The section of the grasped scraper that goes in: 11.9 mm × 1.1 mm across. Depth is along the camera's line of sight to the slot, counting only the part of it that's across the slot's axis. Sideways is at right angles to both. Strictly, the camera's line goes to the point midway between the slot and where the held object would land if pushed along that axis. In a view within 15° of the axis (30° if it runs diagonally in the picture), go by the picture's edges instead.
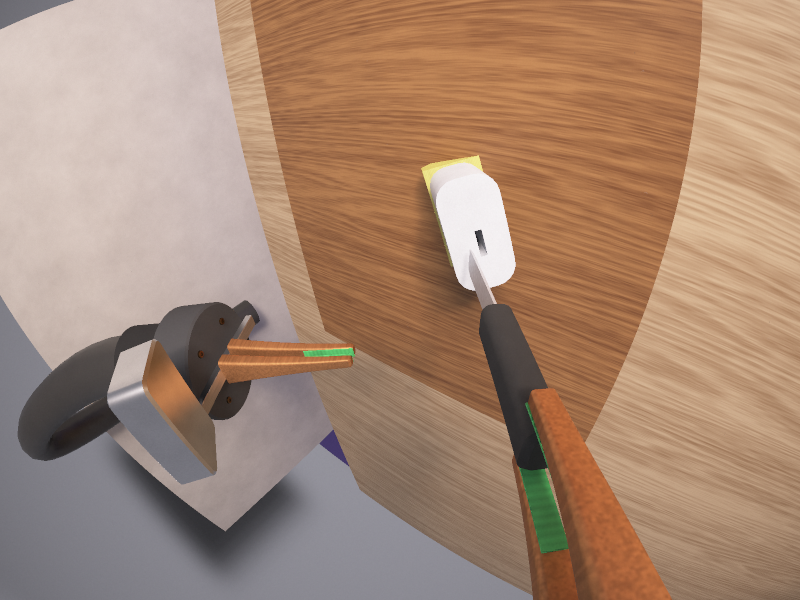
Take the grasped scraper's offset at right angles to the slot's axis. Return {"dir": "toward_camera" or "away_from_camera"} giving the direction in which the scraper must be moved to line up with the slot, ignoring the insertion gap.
{"dir": "toward_camera"}

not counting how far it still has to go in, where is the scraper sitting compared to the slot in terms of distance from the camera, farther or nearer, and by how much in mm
farther, 2.3 mm

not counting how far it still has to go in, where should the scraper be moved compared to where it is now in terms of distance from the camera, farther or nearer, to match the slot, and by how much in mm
nearer, 2.3 mm

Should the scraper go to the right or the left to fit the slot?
It should go to the right.

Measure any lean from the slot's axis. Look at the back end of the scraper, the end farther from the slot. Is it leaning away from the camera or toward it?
Away

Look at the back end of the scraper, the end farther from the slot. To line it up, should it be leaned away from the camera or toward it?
Toward it

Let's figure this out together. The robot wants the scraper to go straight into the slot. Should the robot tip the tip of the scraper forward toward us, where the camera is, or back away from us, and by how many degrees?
Back away from us, 2 degrees.

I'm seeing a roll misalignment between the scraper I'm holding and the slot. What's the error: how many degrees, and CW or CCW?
18° CW
